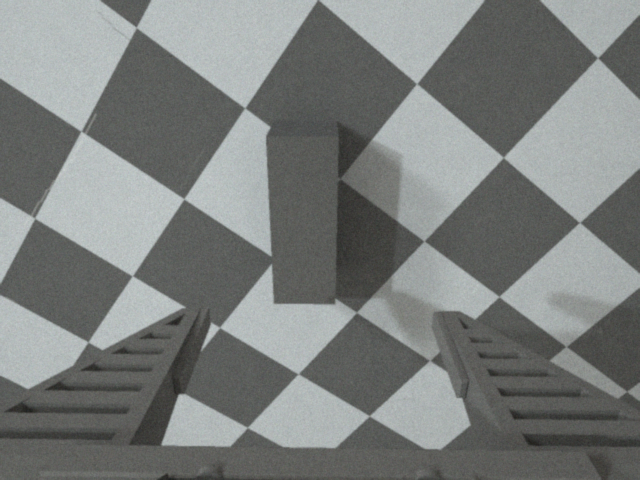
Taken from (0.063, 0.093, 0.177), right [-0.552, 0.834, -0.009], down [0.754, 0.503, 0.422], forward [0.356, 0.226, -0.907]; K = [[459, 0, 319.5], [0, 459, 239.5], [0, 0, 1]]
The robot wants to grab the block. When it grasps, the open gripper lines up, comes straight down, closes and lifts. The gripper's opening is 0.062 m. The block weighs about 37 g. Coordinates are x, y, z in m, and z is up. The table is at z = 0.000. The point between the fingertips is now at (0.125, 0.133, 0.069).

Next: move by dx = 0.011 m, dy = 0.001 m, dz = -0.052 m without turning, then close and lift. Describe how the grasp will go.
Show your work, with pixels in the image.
Open fingertips: (230, 260) and (388, 262)
Their height above the table: 0.017 m
Way in: clear.
The fingers overlap it by 0.010 m from their tips.
Width at the pads: 0.023 m
Once gripped, the pads press on it head-on.
Weight: about 37 g
Center of mass: (304, 213), 0.019 m horizontally from the middle of where it's gripped
The pads can hold that.
Answer: It's held firmly, and lifts cleanly.

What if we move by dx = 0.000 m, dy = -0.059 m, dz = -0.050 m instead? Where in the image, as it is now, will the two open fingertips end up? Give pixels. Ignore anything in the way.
(93, 156) and (270, 158)

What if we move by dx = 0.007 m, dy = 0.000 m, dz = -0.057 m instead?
(234, 246) and (390, 248)

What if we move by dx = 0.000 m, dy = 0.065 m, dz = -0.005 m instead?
(393, 401) and (586, 403)

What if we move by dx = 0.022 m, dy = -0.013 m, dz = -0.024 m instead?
(163, 304) and (345, 306)

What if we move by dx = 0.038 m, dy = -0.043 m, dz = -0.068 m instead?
(113, 239) and (259, 241)

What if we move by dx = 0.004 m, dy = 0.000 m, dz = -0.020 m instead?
(218, 289) and (411, 292)

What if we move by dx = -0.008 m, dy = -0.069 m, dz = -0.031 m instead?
(44, 132) and (250, 134)

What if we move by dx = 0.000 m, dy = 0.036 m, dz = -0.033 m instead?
(320, 311) and (491, 313)
